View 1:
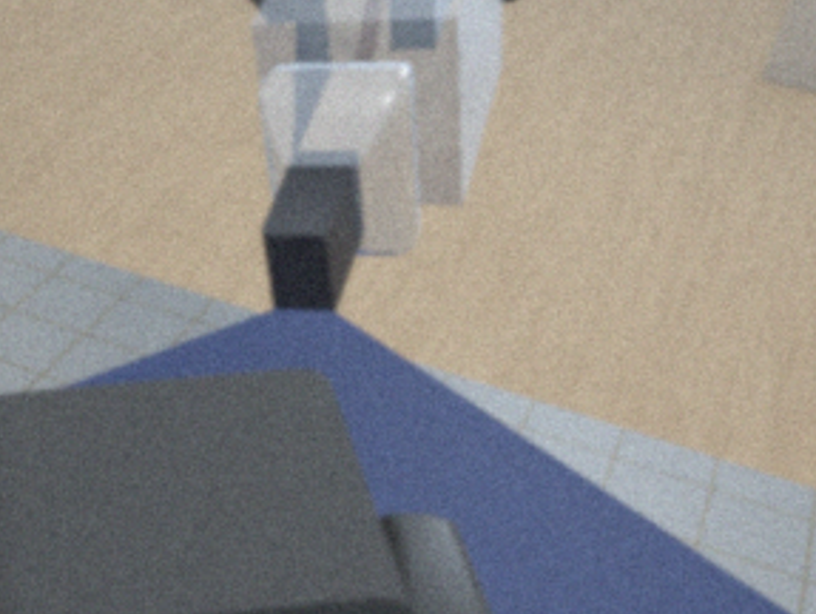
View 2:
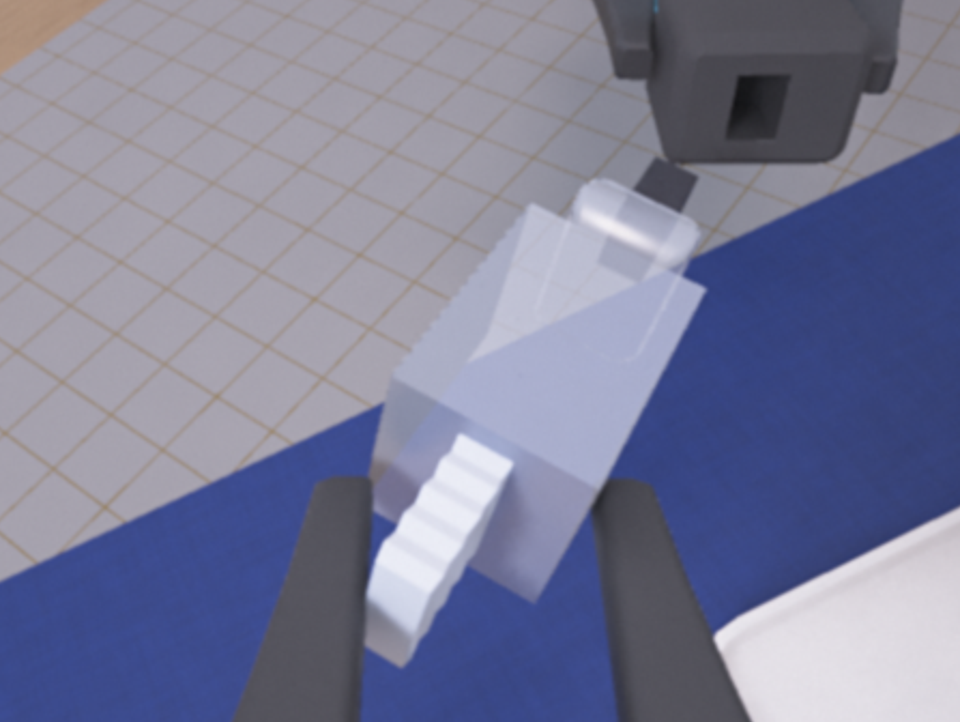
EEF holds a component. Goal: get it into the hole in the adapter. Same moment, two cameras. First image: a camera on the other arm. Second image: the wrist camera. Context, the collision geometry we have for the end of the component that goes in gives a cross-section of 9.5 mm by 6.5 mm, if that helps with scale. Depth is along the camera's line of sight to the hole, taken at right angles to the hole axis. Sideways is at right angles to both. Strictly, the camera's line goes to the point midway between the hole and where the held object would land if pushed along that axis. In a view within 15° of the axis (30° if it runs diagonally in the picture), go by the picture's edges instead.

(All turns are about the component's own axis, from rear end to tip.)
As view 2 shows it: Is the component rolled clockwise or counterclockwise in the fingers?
Clockwise
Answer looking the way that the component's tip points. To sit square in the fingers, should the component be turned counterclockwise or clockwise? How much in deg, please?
11.4° counterclockwise
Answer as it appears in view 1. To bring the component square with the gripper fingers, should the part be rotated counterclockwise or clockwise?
Clockwise
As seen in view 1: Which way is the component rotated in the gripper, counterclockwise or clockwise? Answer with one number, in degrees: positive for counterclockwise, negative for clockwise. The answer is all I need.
+11.4
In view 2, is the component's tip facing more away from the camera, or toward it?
Away
